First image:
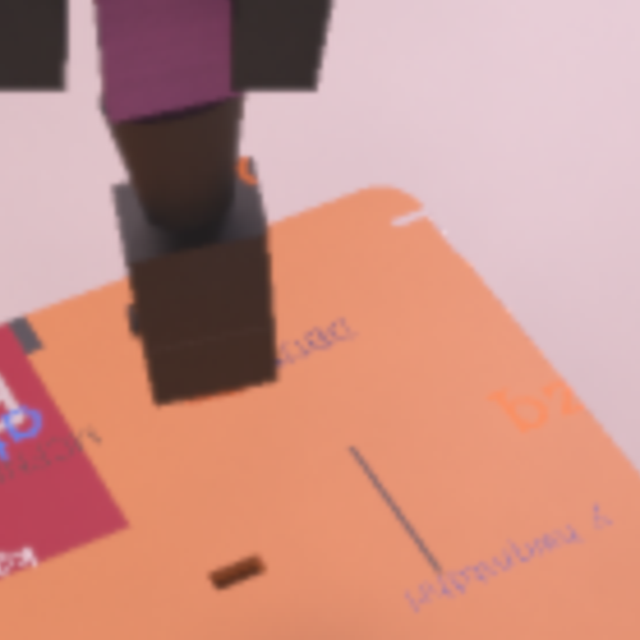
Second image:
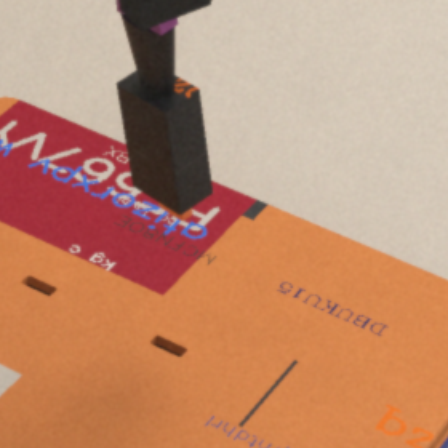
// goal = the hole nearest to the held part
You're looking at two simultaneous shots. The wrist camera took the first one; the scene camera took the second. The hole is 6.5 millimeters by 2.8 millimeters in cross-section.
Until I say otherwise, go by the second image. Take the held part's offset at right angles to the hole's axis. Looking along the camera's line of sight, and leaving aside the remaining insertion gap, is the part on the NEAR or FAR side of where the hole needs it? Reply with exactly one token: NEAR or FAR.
FAR
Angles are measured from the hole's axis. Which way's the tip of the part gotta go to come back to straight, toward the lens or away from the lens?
Toward
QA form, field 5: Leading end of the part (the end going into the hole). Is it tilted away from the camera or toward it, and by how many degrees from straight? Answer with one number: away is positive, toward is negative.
4.6°
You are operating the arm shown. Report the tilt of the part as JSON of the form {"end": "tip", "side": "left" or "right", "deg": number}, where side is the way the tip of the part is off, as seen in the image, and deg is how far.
{"end": "tip", "side": "right", "deg": 11.7}
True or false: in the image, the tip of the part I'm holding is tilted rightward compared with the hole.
True
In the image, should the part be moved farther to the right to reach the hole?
Yes
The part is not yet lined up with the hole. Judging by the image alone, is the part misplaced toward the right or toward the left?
Toward the left
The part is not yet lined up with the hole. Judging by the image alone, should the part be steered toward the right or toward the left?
Toward the right
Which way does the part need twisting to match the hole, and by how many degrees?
Counterclockwise, 17.2°
